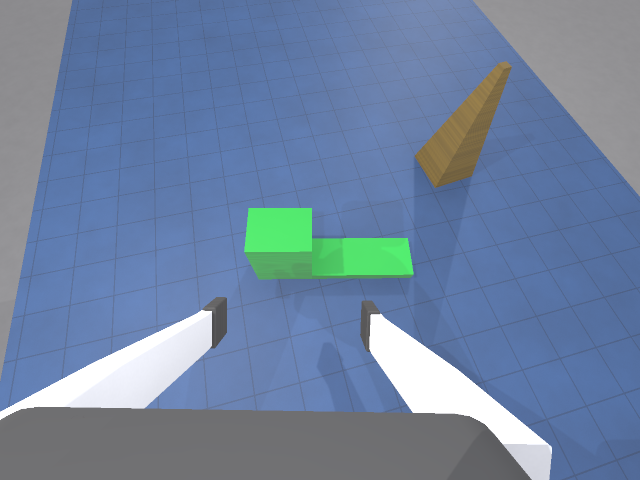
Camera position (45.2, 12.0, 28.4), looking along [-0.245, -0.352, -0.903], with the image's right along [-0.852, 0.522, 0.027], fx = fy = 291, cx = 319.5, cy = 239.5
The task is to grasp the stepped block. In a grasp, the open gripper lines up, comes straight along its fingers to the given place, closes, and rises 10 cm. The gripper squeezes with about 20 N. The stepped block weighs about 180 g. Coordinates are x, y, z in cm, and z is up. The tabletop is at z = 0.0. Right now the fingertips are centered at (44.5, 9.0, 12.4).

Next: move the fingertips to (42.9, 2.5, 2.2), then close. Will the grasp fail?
No

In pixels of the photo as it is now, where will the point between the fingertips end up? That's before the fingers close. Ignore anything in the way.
(281, 268)

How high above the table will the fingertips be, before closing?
2.2 cm

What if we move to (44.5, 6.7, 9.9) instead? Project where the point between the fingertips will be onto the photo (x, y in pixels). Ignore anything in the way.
(278, 292)

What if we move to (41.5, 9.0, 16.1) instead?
(348, 266)

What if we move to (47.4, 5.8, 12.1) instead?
(221, 296)

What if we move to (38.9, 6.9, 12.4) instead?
(357, 239)
